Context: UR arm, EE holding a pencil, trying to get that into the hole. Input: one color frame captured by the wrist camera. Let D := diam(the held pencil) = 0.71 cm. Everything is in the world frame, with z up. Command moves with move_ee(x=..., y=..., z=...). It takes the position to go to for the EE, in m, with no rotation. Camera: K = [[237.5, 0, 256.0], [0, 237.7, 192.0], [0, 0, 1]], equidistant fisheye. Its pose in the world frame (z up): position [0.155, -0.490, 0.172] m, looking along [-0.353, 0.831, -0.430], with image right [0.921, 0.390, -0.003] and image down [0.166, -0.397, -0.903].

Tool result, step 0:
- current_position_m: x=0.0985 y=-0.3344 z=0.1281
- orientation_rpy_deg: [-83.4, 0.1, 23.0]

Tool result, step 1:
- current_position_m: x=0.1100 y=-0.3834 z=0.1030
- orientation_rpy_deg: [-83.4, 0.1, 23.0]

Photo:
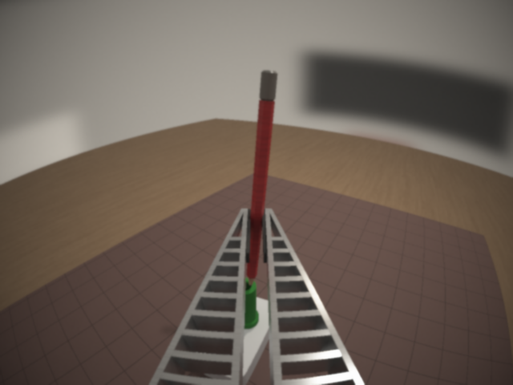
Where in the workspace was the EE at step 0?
x=0.0985 y=-0.3344 z=0.1281
